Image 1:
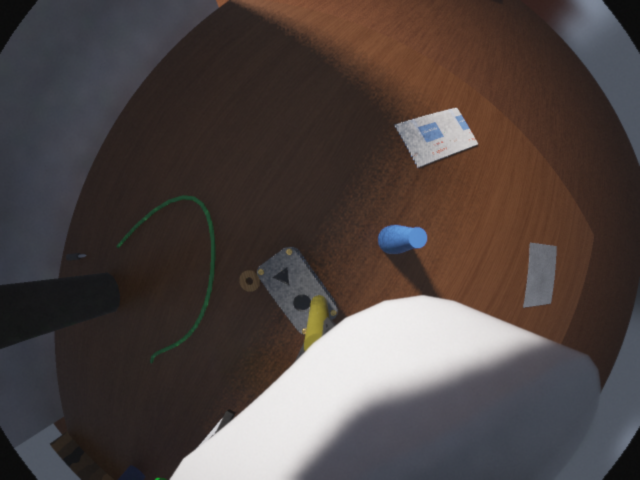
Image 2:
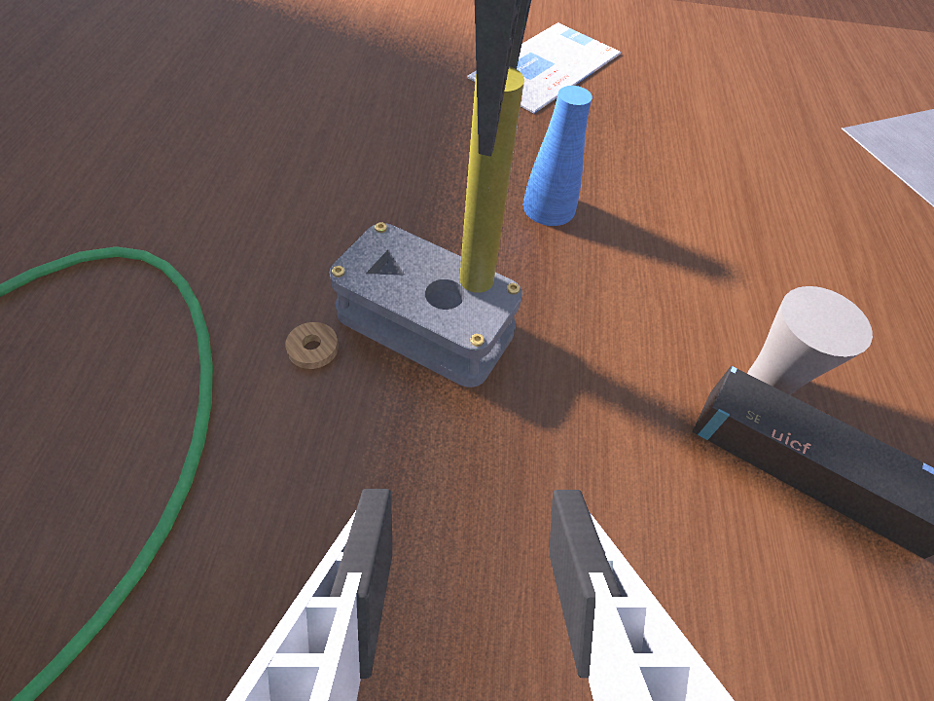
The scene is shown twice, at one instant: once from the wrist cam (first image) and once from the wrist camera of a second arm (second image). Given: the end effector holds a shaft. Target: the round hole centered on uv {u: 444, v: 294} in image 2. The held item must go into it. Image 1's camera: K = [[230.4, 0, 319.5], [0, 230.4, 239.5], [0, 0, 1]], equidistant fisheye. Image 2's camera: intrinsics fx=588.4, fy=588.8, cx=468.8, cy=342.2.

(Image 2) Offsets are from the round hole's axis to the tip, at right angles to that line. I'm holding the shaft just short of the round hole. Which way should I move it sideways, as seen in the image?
Left.
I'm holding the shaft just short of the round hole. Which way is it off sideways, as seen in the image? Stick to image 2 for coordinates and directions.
Right.
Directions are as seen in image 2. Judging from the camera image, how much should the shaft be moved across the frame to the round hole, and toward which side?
14 mm toward the left
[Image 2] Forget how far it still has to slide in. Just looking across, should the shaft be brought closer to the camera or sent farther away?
closer
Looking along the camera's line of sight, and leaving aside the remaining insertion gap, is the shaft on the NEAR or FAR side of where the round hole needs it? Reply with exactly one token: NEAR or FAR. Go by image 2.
FAR
